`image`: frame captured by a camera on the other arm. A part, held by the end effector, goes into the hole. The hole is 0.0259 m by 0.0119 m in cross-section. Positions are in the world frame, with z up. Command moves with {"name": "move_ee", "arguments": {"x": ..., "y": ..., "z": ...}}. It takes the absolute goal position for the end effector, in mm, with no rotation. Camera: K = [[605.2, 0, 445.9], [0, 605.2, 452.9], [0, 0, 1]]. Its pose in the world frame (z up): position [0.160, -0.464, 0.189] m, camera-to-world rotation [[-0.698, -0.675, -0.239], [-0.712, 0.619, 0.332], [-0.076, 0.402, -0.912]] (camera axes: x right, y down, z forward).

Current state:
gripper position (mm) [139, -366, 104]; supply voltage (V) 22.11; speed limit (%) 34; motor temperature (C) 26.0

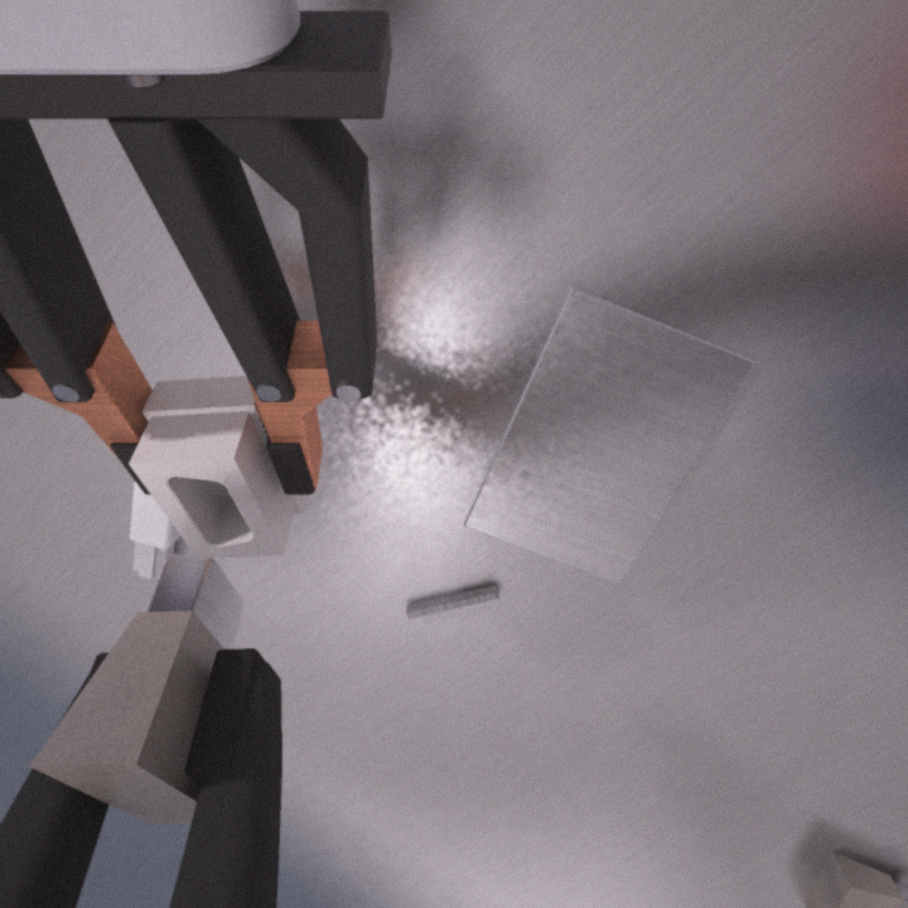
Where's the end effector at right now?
[139, -366, 104]

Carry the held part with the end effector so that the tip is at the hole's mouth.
{"name": "move_ee", "arguments": {"x": 147, "y": -367, "z": 88}}
